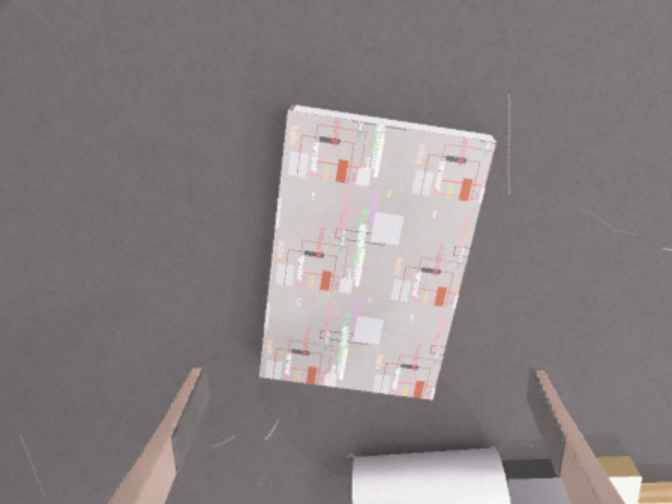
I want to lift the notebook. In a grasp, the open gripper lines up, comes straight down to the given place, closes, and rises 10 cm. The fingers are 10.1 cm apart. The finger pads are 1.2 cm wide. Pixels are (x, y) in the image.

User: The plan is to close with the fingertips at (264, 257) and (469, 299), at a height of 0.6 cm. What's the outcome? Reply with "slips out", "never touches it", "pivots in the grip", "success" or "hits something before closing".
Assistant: success
